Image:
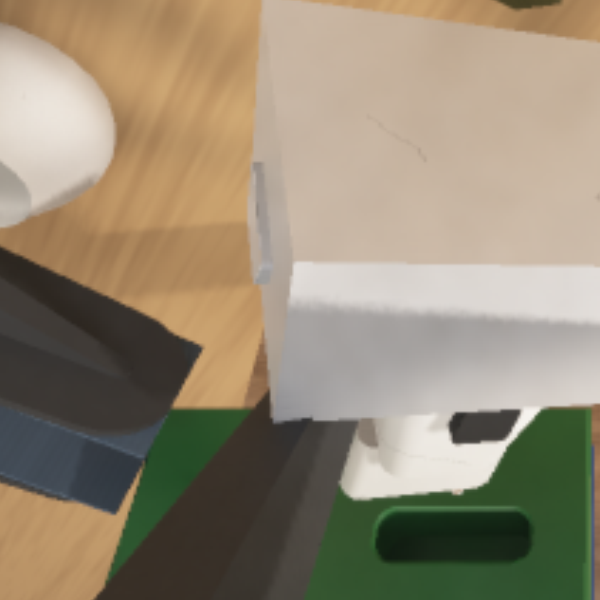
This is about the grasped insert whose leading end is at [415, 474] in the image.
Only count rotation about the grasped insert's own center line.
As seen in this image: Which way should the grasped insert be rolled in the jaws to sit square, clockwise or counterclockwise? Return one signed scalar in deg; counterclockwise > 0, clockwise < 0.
-18.0

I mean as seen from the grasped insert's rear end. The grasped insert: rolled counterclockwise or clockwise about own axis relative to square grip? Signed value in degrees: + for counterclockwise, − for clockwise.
18.0
